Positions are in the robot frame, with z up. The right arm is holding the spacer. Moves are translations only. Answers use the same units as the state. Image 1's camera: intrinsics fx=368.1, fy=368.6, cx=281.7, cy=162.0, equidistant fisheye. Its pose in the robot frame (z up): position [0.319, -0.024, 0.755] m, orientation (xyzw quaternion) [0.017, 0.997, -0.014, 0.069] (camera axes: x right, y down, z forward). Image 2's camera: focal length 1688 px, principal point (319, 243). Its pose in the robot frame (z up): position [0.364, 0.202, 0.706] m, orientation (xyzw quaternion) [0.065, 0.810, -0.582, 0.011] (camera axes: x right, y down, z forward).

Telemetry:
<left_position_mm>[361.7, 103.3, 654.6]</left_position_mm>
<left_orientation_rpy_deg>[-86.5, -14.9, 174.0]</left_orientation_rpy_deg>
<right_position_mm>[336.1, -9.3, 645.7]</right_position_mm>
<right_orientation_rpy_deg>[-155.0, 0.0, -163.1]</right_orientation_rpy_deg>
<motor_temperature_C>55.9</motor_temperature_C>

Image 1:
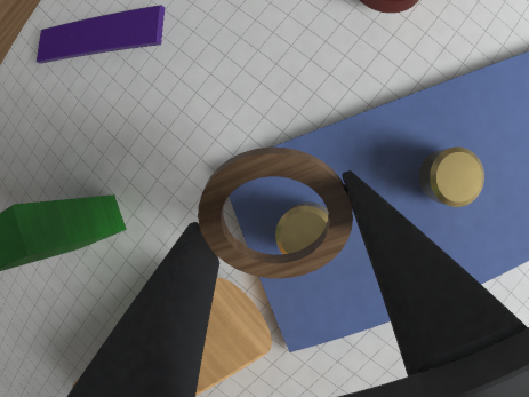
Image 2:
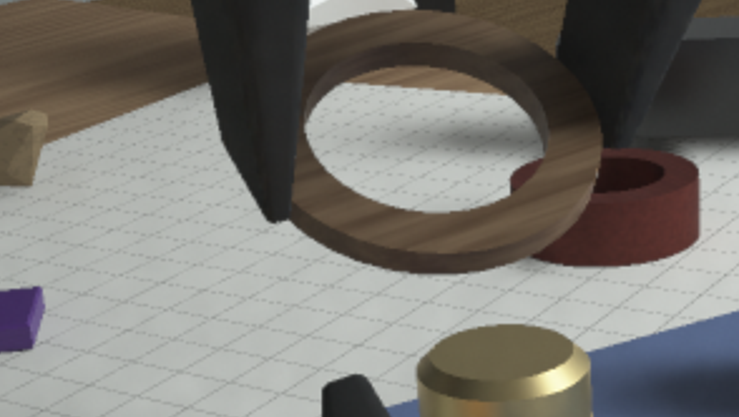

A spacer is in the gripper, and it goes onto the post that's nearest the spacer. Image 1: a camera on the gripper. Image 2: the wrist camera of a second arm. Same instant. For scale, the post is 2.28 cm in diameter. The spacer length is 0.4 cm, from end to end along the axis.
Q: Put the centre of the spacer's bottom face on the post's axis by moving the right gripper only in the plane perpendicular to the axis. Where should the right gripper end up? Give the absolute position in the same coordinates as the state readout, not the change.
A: [329.4, 1.8, 645.7]
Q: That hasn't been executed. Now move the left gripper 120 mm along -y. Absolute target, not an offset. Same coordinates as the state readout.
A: [361.7, -16.7, 654.6]
